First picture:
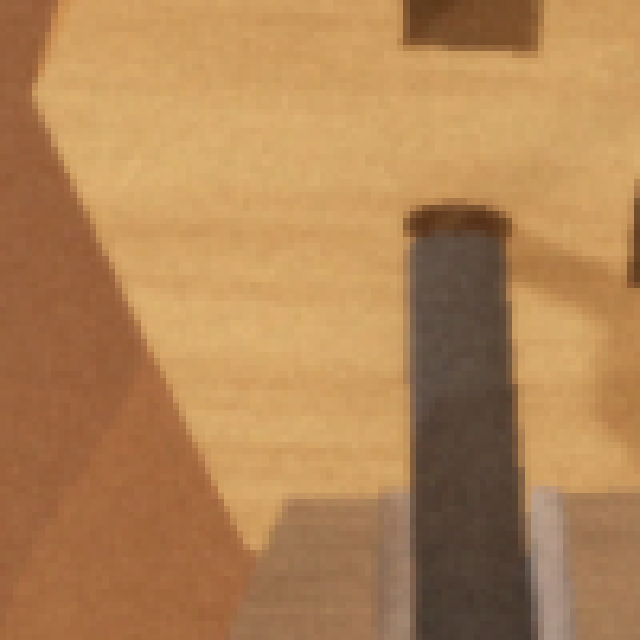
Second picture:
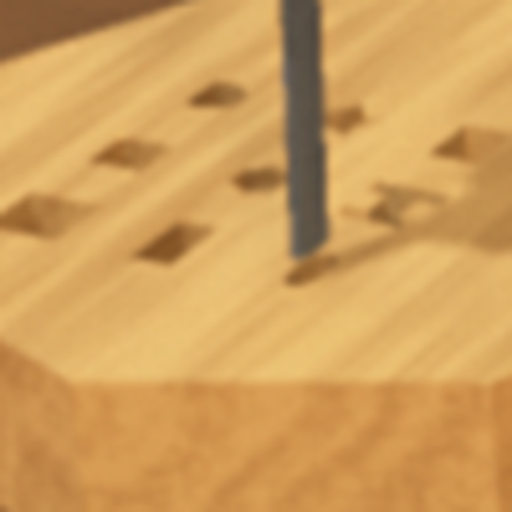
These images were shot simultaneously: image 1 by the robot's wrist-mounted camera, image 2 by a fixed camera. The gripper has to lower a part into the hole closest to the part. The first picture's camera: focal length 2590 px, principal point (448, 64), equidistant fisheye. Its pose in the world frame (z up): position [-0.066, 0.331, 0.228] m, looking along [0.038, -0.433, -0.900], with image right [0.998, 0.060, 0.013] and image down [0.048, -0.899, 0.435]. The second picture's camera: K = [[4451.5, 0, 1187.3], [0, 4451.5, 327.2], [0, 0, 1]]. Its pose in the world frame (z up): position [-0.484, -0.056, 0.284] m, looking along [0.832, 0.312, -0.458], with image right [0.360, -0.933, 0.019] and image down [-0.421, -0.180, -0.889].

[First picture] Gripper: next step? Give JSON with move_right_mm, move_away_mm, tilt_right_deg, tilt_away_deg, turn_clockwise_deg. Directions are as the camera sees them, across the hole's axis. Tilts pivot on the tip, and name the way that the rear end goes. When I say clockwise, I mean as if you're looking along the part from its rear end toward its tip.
{"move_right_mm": 0.2, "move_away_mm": -0.3, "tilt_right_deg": 0, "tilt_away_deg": -2, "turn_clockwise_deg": 4}
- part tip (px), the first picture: (456, 249)
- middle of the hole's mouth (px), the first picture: (458, 226)
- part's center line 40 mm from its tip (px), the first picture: (469, 542)
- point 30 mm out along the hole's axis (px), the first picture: (464, 419)
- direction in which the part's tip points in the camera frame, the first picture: [-0.02, -0.47, 0.88]
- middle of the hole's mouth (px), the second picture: (310, 270)
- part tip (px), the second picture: (309, 245)
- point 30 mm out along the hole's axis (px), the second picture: (293, 50)
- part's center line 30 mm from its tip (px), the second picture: (301, 25)
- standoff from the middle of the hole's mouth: 0.0036 m
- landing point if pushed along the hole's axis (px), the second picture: (311, 271)
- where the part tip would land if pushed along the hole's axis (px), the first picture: (455, 228)
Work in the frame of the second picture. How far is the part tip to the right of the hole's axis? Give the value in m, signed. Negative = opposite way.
+0.0001
